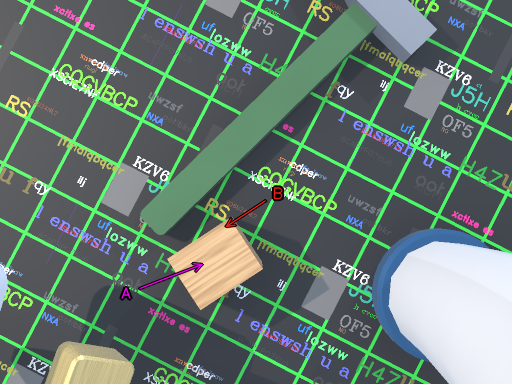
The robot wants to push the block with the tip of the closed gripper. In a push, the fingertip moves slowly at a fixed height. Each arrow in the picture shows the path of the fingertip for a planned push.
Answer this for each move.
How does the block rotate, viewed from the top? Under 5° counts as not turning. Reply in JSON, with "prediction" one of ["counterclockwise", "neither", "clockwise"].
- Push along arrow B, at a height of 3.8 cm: {"prediction": "counterclockwise"}
